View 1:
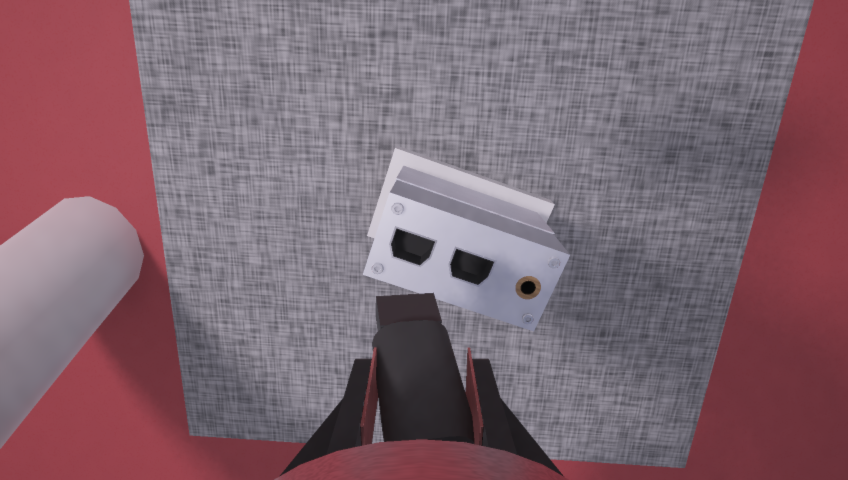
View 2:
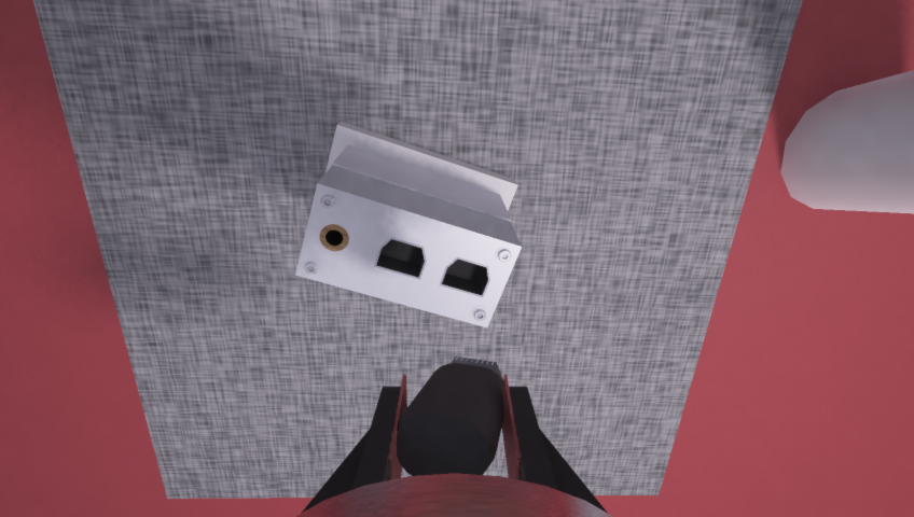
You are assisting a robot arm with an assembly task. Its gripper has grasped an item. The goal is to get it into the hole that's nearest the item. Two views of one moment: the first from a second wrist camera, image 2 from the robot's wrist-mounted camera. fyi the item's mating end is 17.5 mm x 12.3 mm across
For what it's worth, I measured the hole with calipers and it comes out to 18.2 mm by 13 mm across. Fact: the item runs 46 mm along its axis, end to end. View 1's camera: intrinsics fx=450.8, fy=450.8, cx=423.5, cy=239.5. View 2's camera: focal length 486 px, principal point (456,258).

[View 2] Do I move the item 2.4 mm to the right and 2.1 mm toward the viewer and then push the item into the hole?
No. Swing the item's rear end 10° to the right and 21° away from the viewer, pivoting on its leading end. Roll it 15° clockwise, as seen from its rear end. Then make that move, and slide it straight in.

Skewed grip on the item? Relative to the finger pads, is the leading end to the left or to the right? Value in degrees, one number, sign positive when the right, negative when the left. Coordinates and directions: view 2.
+10

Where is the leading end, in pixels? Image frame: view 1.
(403,308)

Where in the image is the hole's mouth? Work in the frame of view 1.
(411,248)

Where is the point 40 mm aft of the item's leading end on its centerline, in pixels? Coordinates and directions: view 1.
(428,429)

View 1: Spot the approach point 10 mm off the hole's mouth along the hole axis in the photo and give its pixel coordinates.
(409,255)

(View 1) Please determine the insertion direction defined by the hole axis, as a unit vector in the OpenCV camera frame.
[0.04, -0.30, 0.95]

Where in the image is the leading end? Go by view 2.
(473,379)

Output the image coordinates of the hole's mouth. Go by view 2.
(467,276)

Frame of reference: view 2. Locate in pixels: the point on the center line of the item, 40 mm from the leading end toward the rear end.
(447,436)

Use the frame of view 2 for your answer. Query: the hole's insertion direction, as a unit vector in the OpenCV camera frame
[-0.05, -0.40, 0.92]

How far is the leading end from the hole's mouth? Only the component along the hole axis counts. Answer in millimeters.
64.9 mm

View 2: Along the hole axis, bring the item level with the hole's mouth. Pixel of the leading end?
(461,281)

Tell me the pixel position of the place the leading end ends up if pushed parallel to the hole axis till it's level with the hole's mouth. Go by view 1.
(415,243)
